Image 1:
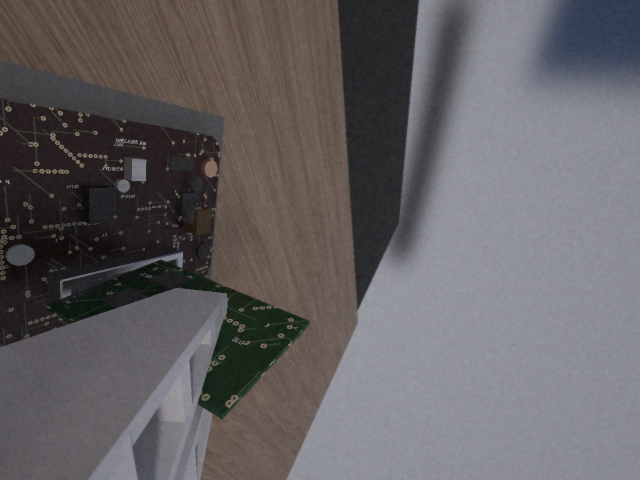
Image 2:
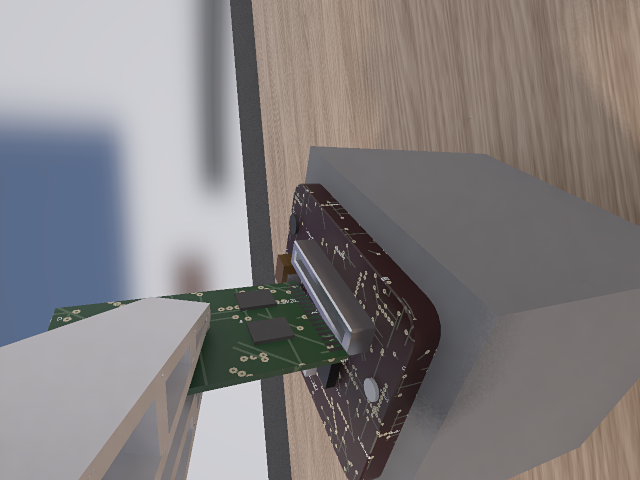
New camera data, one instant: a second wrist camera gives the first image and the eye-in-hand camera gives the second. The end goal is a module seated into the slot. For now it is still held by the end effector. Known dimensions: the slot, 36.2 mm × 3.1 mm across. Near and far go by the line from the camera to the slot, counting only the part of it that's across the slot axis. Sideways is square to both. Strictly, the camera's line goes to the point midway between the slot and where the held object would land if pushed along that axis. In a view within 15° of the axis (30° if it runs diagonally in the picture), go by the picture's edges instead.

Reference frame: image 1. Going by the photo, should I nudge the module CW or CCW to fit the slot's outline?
Nudge it 8° CW.

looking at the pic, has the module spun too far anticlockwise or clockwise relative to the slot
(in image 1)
anticlockwise

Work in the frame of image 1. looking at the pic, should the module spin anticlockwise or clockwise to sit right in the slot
clockwise

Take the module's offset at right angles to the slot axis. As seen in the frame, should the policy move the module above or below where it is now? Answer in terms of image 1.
Above

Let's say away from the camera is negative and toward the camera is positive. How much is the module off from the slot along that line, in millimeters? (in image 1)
+7.3 mm
